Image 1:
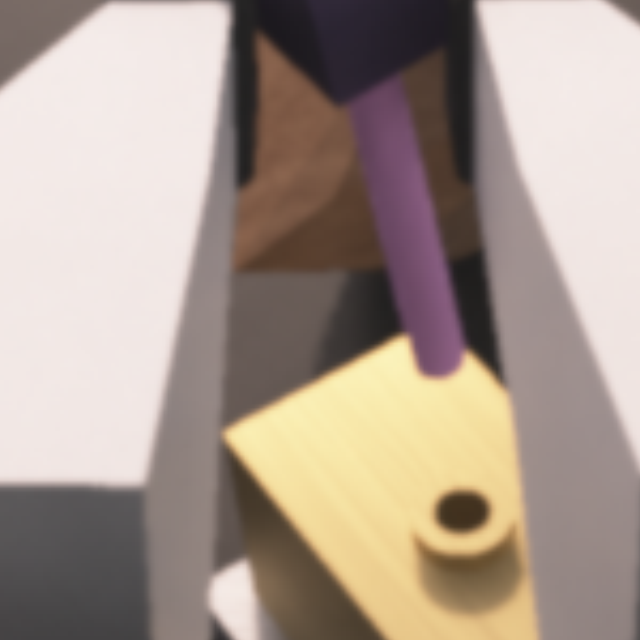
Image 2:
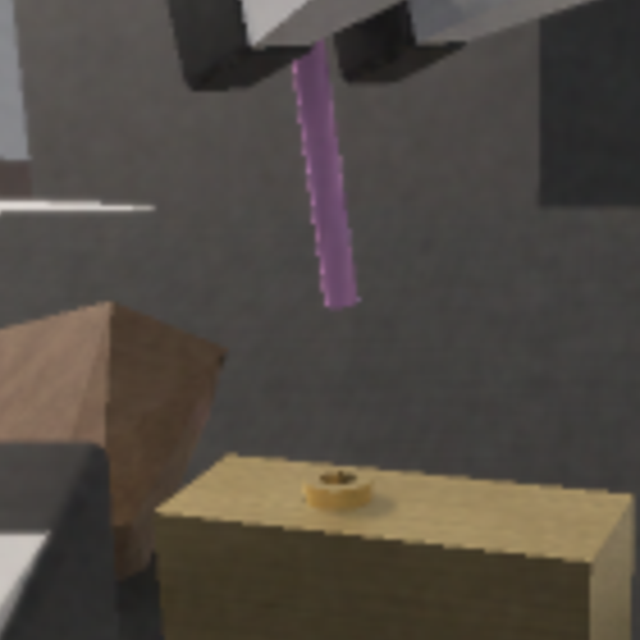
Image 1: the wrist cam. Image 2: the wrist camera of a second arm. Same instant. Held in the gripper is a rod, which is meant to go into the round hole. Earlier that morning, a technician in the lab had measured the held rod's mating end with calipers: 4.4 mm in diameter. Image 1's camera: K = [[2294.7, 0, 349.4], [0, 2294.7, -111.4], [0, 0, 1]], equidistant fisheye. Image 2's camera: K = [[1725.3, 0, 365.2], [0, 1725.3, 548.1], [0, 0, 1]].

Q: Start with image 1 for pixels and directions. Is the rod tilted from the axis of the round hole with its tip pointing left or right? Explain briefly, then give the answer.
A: Tip at [439, 360]
30 mm back along its center line: [377, 105]
If it were straight, that would be at [421, 100]
The difference has a component of 44.4 px left
At about 13.4 px/mm, that's 44.4 / 13.4 = 3.3 mm
Its top leans asin(3.3 / 30) = 6° that way, so its tip points right
Answer: right
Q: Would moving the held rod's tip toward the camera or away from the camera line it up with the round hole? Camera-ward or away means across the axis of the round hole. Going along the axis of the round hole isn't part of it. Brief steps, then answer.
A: Image 1: tip at [439, 360], round hole at [462, 511]
Image 2: tip at [341, 302], round hole at [338, 478]
Let g be the gap along the axis, d the offset away from image 1's camera, and s the offset to the right in image 1
s ≈ -1.1 mm
In image 1 it looks 12.8 mm out along the axis: 0.59 g + 0.8 d = 12.8
In image 2 it looks 23.8 mm out along the axis: 0.94 g + 0.28 d + 0.2 s = 23.8
Solving: g = 26.6 mm, d = -3.6 mm
Answer: away
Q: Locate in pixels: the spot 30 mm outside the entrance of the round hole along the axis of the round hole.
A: [448, 299]
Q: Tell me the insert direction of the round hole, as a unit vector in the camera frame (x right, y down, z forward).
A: [0.07, 0.79, 0.61]
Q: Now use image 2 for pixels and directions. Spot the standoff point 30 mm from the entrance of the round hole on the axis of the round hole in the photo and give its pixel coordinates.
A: [330, 272]
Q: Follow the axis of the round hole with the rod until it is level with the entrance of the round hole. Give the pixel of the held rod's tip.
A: [348, 487]
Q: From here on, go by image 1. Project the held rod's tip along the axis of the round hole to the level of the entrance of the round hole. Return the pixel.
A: [452, 544]
